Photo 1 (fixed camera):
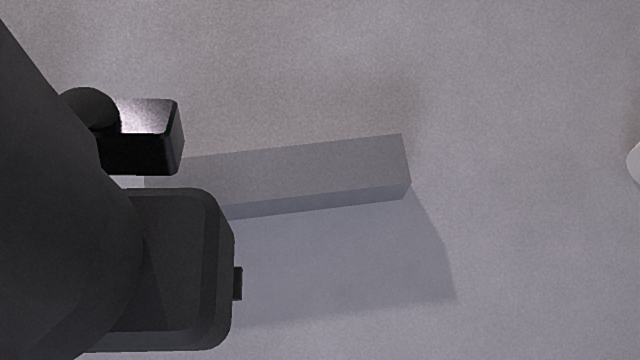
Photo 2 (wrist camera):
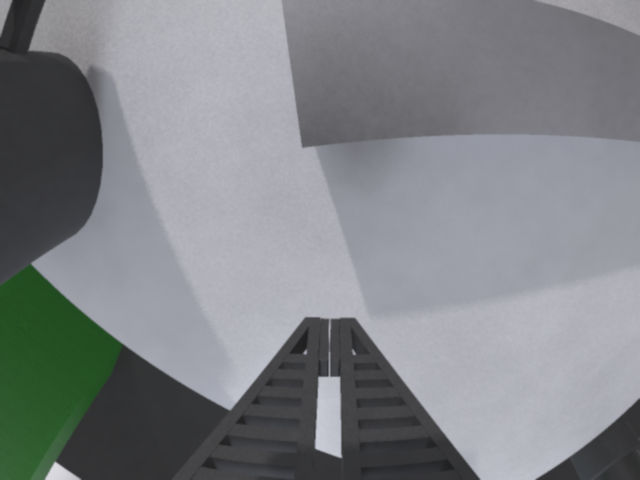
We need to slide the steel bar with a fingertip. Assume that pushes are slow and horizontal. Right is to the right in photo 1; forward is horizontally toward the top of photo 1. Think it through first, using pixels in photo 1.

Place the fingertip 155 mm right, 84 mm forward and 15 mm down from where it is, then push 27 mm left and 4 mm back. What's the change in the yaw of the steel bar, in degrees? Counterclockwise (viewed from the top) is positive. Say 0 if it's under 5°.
Center of mass: (279, 181)
Path: (434, 167) to (390, 172)
The line of the push goes through the center of mass.
That leaves almost no lever to turn it.
Answer: 0
